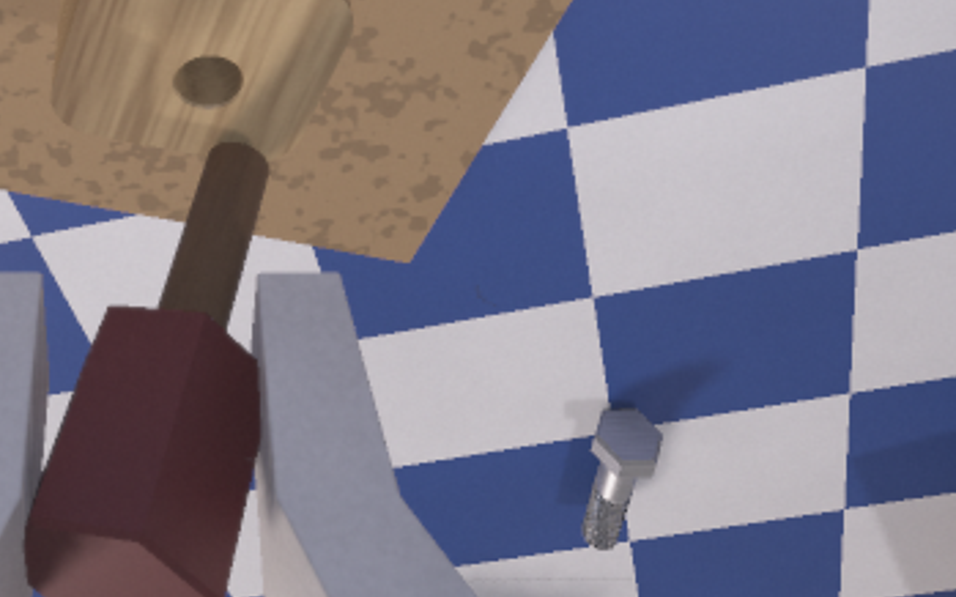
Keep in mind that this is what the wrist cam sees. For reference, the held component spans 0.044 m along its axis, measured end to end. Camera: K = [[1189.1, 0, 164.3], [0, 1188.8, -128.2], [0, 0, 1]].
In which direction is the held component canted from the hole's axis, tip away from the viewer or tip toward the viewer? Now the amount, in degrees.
Away, 2 degrees

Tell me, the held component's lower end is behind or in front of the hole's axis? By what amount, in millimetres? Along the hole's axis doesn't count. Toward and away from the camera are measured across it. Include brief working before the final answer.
Tip at [238, 162], hole at [209, 82]
Gap along the axis ≈ 1.0 mm
Pushed straight in, it lands at [238, 155]
Its miss has a component of 74.5 px away from the viewer
Scale that way ≈ 6.84 px/mm
Offset = 74.5 / 6.84 = 10.9 mm
Answer: Behind, 10.9 mm

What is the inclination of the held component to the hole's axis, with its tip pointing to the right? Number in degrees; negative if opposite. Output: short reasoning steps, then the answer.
Tip at [238, 162]
30 mm back along its center line: [160, 421]
If it were straight, that would be at [259, 435]
The difference has a component of 97.8 px to the left
At about 11.82 px/mm, that's 97.8 / 11.82 = 8.3 mm
Its rear end leans asin(8.3 / 30) = 16° that way, so its tip points to the right
Answer: +16

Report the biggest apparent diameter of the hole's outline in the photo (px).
68 px

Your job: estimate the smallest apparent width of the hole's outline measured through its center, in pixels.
49 px

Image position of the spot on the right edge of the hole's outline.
[243, 80]

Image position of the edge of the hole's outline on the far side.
[211, 107]

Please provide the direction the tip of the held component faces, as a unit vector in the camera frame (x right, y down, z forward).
[0.27, -0.54, 0.80]
